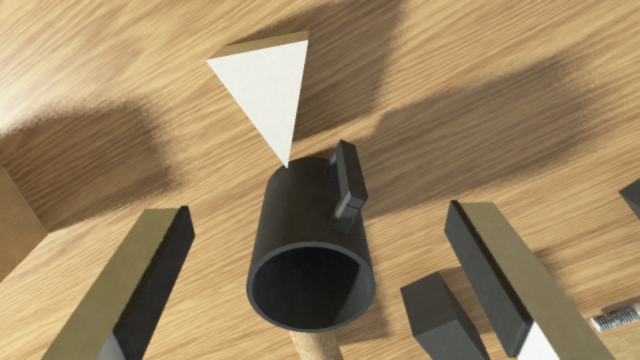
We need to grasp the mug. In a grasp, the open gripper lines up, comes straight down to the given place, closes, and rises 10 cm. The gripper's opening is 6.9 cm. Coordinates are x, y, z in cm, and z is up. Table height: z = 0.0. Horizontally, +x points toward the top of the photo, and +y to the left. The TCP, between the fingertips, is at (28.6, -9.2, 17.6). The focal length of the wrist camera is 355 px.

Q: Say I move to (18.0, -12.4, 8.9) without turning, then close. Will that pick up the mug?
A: Yes

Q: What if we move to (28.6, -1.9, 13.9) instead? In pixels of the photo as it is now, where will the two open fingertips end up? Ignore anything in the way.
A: (16, 160) and (211, 157)

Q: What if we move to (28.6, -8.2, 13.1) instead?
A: (200, 148) and (381, 145)

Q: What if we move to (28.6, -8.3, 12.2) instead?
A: (209, 139) and (381, 136)
